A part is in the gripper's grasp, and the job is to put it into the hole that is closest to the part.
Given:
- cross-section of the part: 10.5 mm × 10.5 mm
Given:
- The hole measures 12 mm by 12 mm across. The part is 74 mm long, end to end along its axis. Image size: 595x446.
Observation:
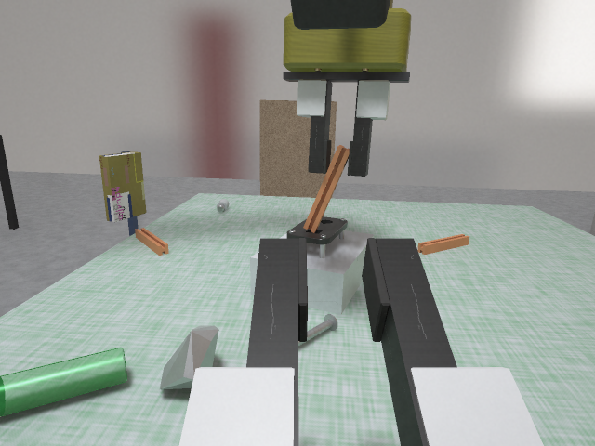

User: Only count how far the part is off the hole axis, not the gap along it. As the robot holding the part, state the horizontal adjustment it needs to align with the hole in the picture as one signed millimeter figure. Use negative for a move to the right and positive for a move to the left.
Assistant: -3.5 mm

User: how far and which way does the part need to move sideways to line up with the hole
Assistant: 3.5 mm right

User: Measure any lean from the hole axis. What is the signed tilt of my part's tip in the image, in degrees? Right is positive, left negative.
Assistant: -20°

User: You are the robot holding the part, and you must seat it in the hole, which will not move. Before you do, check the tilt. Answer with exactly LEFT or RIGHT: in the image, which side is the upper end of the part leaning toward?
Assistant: RIGHT

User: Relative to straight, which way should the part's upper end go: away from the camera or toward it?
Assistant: Its upper end should go away from the camera.

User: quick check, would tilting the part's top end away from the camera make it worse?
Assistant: no
